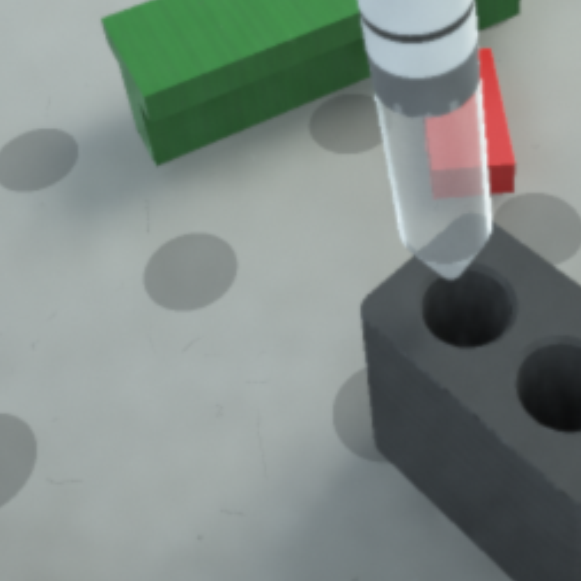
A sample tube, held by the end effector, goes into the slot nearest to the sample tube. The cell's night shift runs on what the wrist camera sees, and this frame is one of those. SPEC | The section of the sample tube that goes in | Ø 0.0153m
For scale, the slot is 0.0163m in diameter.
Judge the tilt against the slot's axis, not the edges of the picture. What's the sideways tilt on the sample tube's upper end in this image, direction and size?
Left, 4°
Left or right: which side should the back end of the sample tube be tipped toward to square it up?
Right
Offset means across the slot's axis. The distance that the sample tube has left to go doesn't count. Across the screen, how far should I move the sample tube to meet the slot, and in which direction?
3 mm to the right
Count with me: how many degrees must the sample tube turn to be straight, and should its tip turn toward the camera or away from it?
4 degrees, toward the camera.
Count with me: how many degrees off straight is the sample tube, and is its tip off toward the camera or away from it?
4 degrees, away from the camera.
